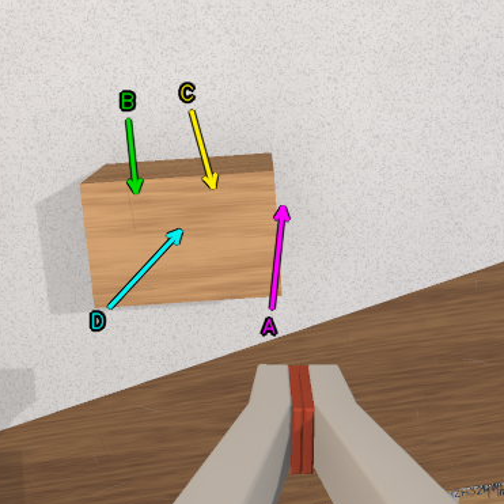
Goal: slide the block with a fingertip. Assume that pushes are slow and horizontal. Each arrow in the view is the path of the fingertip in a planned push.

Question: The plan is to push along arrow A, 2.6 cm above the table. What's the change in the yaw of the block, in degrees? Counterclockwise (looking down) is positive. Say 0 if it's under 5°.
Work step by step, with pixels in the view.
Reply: The push goes from [272, 308] to [282, 207].
In the view, it goes mostly up.
The center of mass is at [188, 225].
The push's line passes right of the center of mass.
Pushing up, right of the center of mass, turns it counterclockwise.
Answer: 40
